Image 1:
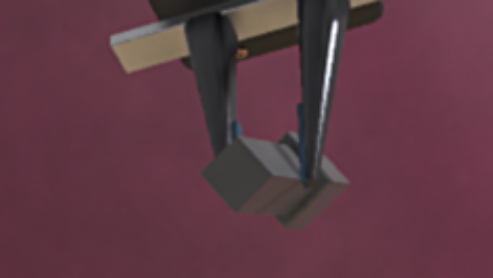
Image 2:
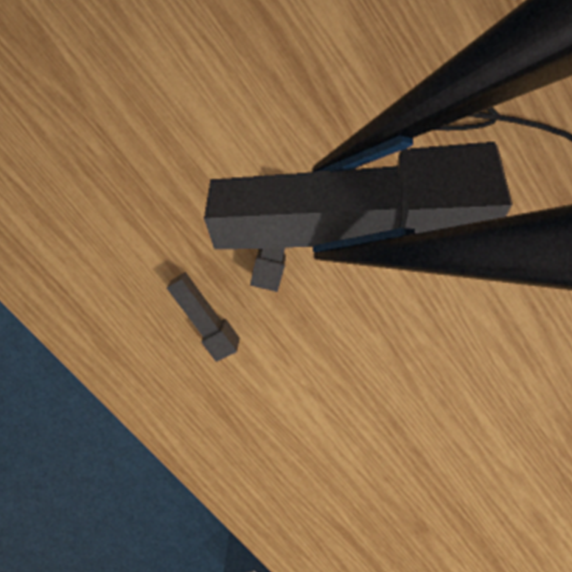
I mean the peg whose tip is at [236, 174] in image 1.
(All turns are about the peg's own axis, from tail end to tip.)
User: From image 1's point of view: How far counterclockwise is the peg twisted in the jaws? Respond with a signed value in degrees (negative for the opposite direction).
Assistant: 29.2
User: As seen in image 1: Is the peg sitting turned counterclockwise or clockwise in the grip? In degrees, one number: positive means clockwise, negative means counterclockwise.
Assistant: -29.2
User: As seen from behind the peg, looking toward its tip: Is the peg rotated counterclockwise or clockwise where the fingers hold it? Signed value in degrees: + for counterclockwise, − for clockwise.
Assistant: -29.2
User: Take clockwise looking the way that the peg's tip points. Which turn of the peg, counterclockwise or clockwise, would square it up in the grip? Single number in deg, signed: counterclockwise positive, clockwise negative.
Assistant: 29.2
